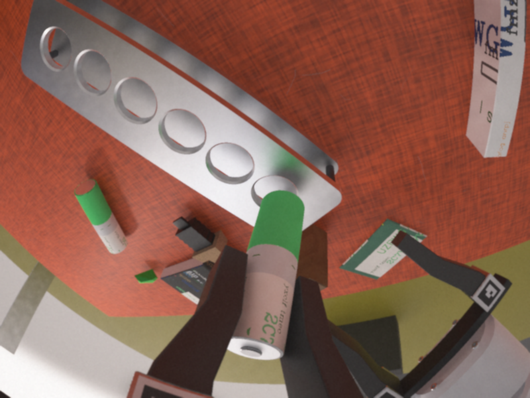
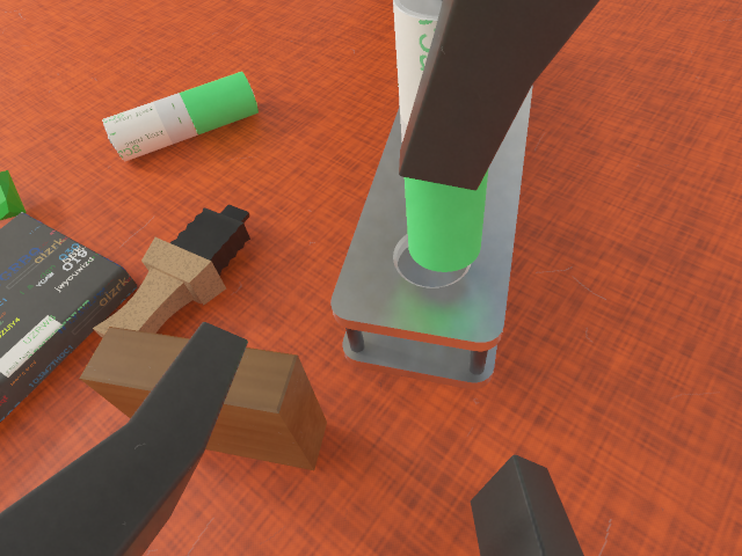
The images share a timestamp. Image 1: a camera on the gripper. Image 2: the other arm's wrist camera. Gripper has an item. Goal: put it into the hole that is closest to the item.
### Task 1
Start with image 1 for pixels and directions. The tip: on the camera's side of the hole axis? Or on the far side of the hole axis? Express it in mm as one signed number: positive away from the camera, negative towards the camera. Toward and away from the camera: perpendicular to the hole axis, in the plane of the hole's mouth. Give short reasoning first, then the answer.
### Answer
Image 1: tip at (282, 206), hole at (274, 194)
Image 2: tip at (444, 245), hole at (432, 255)
Let g be the gap along the axis, d the offset away from image 1's camera, and s the offset to the right in image 1
s ≈ 4.9 mm
In image 1 it looks 5.0 mm out along the axis: 0.65 g + 0.76 d - 0.02 s = 5.0
In image 2 it looks 3.1 mm out along the axis: 0.62 g - 0.3 d - 0.72 s = 3.1
Solving: g = 9.9 mm, d = -1.7 mm
Answer: -1.7
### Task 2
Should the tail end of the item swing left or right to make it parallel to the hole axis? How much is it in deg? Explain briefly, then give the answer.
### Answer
Tip at (282, 206)
50 mm back along its center line: (263, 299)
If it were straight, that would be at (269, 300)
The difference has a component of 7.1 px left
At about 2.78 px/mm, that's 7.1 / 2.78 = 2.6 mm
Its tail end leans asin(2.6 / 50) = 3° that way, so its tip points right
Answer: Right, 3°
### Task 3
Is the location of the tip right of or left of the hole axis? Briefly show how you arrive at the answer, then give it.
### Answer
Tip at (282, 206), hole at (274, 194)
Gap along the axis ≈ 9.7 mm
Pushed straight in, it lands at (284, 193)
Its miss has a component of 9.7 px right
Scale that way ≈ 1.98 px/mm
Offset = 9.7 / 1.98 = 4.9 mm
Answer: Right
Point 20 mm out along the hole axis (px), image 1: (269, 223)
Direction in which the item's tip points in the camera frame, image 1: [0.18, -0.64, 0.74]
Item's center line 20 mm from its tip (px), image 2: (445, 193)
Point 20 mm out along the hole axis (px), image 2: (432, 211)
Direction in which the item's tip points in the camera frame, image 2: [0.10, 0.63, 0.77]
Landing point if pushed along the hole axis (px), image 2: (443, 265)
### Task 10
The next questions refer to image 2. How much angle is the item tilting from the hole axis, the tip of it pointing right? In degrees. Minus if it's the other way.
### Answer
1
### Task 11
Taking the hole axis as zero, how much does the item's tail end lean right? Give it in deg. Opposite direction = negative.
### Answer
-1
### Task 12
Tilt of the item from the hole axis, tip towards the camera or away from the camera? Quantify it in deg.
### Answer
Towards, 3°
